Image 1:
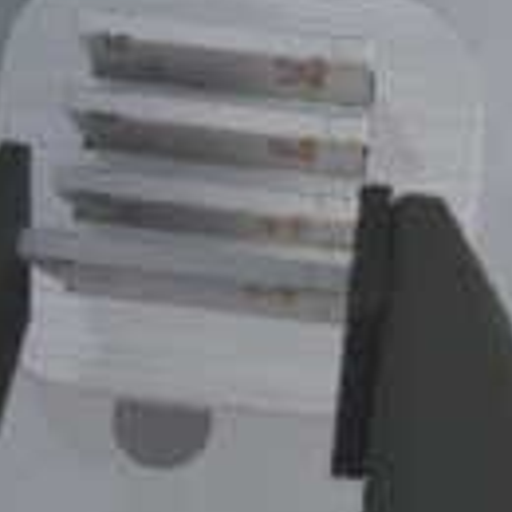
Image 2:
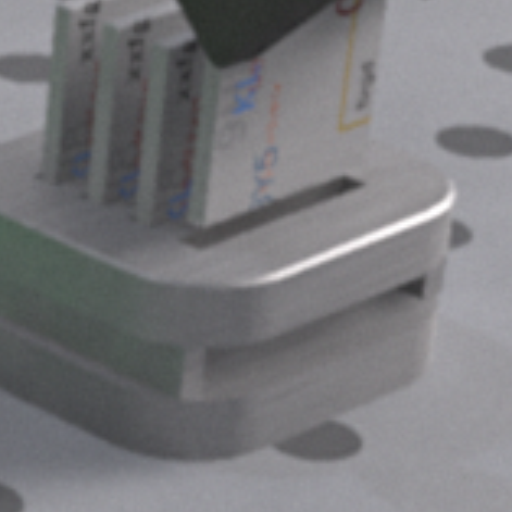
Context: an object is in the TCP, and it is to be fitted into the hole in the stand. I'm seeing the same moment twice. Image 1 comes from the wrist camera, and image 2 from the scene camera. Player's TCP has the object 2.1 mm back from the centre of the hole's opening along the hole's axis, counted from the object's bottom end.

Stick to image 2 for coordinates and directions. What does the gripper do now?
It's lined up and straight, so push it straight in.
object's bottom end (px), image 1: [207, 292]
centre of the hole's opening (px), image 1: [208, 292]
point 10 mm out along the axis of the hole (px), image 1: [201, 283]
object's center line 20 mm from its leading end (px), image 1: [193, 274]
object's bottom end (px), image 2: [277, 193]
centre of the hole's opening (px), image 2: [273, 211]
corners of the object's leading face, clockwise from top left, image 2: [187, 221], [348, 158], [364, 165], [203, 228]
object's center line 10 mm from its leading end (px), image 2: [288, 102]
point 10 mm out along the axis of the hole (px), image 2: [284, 121]
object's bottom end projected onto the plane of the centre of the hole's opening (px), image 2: [274, 212]
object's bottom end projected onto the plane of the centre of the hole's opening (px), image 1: [208, 294]
